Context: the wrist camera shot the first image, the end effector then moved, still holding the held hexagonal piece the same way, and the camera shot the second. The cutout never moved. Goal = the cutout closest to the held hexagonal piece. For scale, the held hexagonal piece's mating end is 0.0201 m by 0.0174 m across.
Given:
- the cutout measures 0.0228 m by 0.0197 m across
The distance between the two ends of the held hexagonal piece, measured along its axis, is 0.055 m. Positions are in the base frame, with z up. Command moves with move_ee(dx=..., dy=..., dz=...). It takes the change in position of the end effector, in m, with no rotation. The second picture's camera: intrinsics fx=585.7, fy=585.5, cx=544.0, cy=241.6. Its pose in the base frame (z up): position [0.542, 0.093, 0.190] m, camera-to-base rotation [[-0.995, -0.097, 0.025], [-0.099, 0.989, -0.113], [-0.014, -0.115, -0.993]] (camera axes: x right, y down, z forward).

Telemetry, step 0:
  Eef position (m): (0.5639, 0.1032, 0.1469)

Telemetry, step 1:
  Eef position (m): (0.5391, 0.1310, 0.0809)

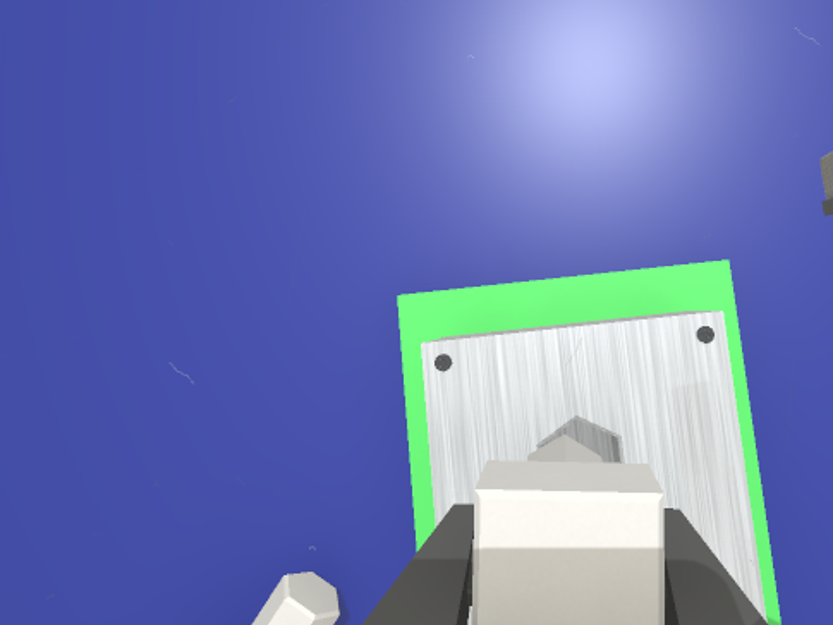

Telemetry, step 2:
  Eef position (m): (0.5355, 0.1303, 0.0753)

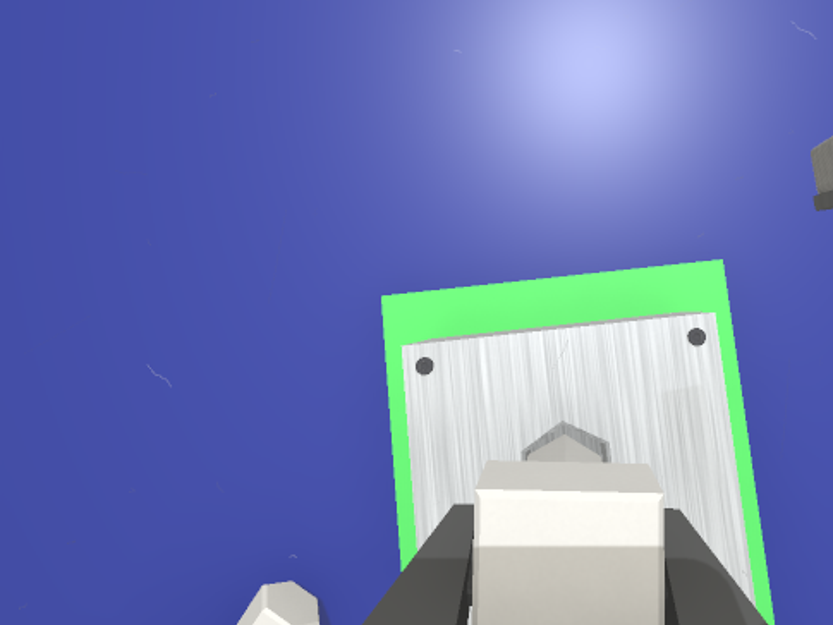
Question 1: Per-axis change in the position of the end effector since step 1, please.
(-0.0036, -0.0007, -0.0056)
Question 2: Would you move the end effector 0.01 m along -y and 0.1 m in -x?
move_ee(dx=-0.1000, dy=-0.0100, dz=0.0000)
